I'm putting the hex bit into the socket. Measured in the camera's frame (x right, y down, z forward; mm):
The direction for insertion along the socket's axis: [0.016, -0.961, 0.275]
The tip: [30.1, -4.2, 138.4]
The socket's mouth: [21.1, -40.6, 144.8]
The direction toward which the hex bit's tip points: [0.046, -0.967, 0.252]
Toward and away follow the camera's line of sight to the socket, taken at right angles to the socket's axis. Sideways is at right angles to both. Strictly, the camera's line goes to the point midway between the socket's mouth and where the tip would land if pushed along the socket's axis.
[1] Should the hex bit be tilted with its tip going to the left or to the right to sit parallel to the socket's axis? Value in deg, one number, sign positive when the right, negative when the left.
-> -2

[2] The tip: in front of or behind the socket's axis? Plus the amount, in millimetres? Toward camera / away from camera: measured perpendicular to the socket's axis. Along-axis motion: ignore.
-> Behind, 5.6 mm

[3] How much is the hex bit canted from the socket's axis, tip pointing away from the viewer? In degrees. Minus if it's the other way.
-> -1

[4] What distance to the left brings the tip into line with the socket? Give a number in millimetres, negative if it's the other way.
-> 8.7
